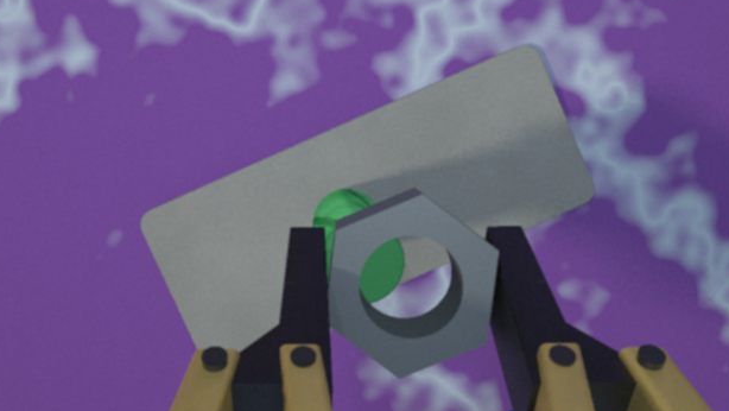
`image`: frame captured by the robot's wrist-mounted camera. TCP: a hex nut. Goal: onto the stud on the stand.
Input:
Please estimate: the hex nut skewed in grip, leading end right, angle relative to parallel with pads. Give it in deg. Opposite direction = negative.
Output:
3
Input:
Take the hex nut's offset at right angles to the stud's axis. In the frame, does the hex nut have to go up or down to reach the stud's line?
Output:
It has to go up in the frame.
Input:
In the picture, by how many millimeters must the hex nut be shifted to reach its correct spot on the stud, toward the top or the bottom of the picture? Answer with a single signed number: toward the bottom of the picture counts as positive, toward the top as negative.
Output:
-0.9 mm
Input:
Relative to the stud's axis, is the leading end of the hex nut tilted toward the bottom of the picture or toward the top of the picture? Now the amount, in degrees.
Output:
Down, 2°
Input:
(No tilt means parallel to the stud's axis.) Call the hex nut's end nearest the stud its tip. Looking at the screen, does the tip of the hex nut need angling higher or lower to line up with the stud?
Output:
Higher
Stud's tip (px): [361, 262]
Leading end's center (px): [403, 271]
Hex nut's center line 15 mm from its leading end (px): [410, 285]
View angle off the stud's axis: 13°
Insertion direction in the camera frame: [0.01, -0.09, 1.00]
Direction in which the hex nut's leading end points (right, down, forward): [0.06, -0.04, 1.00]
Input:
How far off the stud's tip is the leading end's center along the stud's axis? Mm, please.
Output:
Hard to tell when looking along the axis: about 0 to 14 mm. A side view would help.
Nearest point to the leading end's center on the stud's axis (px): [363, 266]
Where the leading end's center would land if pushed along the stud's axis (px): [401, 267]
